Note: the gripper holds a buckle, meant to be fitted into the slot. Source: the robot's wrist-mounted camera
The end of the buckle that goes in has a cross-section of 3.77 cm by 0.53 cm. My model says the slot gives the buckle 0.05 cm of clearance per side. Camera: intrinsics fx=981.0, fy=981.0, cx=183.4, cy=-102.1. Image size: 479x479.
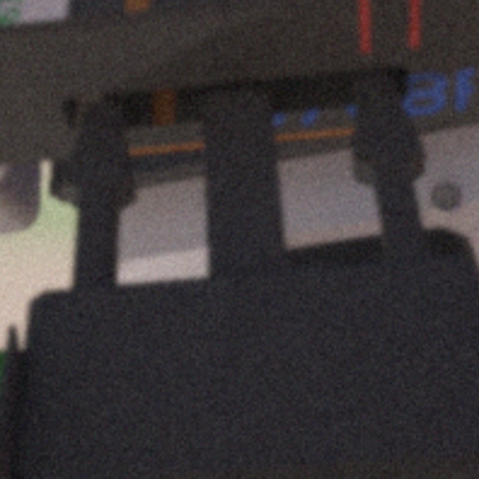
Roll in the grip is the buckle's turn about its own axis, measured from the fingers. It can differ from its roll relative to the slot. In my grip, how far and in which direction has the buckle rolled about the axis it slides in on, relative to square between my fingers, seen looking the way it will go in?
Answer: 8° counterclockwise
